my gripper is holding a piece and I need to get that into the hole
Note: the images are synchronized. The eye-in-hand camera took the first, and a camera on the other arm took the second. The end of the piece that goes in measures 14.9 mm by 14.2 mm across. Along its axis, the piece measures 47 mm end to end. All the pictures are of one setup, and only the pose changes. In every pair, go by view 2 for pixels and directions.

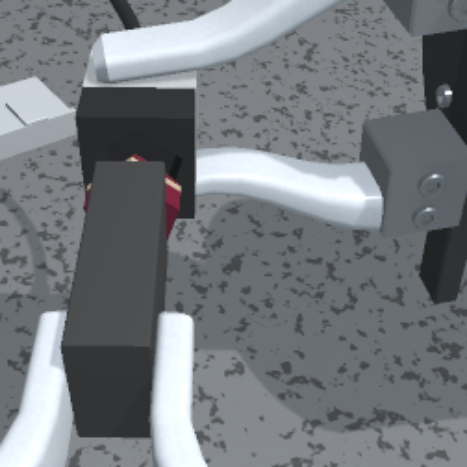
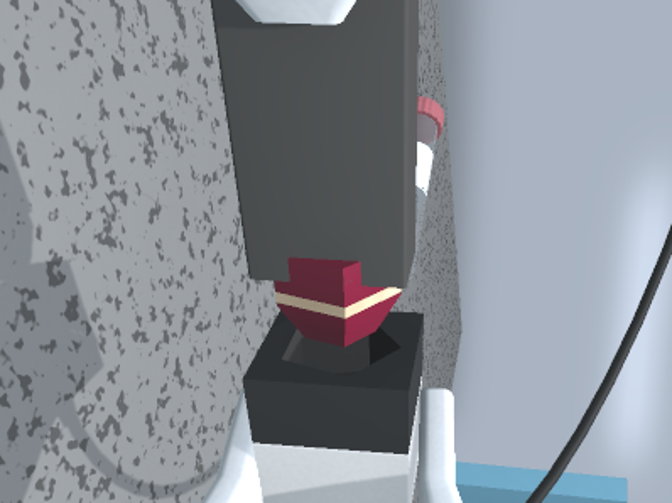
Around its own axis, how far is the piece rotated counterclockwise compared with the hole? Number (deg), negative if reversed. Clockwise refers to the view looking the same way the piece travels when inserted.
0
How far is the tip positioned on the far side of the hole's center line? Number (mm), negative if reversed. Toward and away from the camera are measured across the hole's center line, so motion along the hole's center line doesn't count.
0.0
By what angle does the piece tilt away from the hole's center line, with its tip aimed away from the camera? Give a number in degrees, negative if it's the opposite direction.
0
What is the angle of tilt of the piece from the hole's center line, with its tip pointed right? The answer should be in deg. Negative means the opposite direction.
0

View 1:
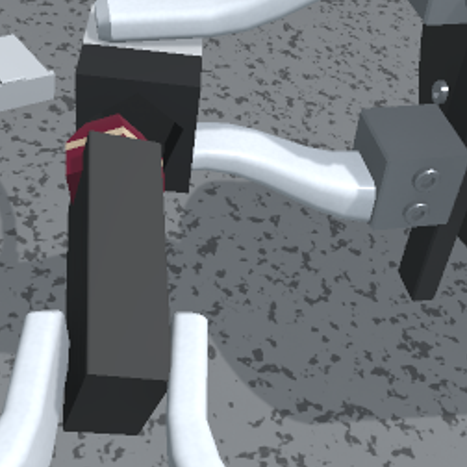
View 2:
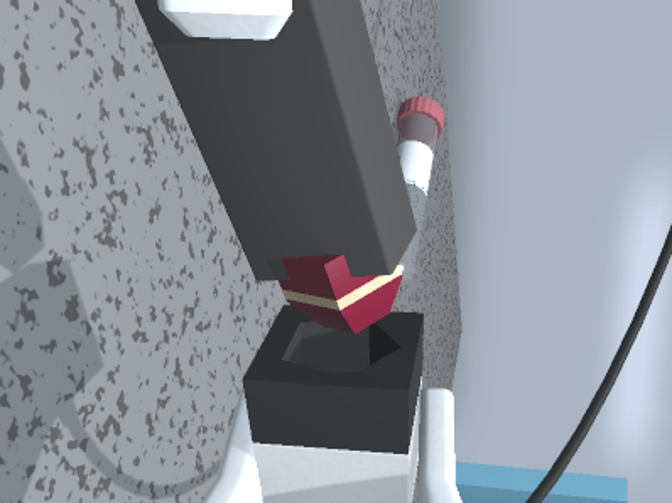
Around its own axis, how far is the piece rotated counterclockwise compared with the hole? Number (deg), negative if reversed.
-12
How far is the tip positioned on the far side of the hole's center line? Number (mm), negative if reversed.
3.2
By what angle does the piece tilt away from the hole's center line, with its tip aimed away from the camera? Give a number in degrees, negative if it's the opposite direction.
3
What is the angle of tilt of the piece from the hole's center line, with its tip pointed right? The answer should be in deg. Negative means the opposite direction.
14
